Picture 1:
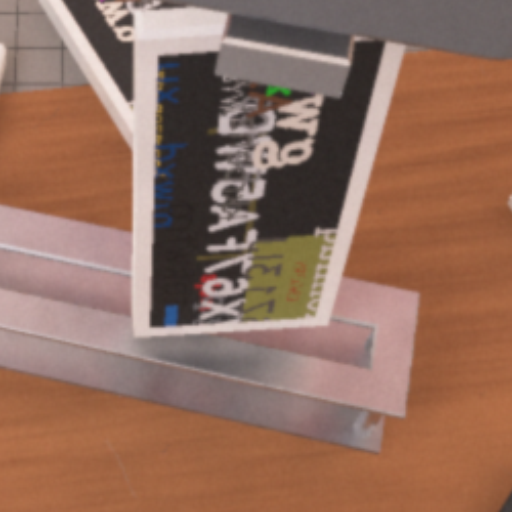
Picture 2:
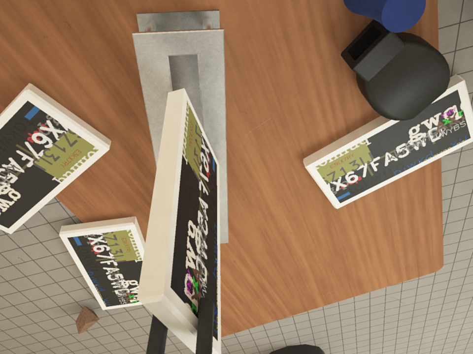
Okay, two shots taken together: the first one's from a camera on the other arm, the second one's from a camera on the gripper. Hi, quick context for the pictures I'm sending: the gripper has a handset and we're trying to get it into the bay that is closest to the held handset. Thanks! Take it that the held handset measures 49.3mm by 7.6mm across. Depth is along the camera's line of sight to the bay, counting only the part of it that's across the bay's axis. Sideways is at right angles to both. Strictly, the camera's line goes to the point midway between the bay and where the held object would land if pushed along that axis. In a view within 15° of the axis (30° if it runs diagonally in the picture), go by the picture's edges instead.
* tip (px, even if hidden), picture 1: (228, 321)
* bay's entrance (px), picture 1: (268, 323)
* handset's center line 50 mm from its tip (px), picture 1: (246, 192)
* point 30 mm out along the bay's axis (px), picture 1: (291, 262)
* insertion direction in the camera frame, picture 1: [0.01, 0.45, 0.89]
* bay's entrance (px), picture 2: (188, 110)
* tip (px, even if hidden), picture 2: (196, 130)
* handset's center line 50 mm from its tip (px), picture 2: (191, 210)
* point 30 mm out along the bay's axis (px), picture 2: (190, 149)
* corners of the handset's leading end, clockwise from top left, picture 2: (172, 92), (182, 89), (216, 162), (207, 164)
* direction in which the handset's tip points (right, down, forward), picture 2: [-0.04, -0.72, 0.69]
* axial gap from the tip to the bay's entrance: 0.002 m
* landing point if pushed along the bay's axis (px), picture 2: (195, 128)
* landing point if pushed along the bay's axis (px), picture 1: (227, 325)
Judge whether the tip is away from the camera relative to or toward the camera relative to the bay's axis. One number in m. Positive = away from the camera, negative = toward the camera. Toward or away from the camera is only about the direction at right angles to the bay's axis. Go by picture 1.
-0.004
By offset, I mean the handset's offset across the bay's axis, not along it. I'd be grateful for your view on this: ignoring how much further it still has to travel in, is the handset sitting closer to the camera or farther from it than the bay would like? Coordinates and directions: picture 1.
closer
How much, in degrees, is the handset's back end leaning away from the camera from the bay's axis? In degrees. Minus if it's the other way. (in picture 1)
+4
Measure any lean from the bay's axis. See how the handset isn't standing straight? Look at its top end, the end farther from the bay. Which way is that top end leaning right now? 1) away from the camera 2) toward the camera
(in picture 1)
1
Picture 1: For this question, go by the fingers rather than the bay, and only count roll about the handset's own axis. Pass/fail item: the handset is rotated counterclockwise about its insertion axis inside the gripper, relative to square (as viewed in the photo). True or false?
True
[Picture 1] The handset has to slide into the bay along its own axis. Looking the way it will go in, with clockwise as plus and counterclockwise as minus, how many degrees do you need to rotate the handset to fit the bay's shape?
+16°
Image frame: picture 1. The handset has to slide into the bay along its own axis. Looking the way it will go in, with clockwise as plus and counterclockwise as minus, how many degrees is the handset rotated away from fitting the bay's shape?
-16°
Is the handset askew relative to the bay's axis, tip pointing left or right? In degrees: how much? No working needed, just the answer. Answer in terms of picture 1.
right, 5°
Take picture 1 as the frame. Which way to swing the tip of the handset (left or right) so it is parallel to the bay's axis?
left
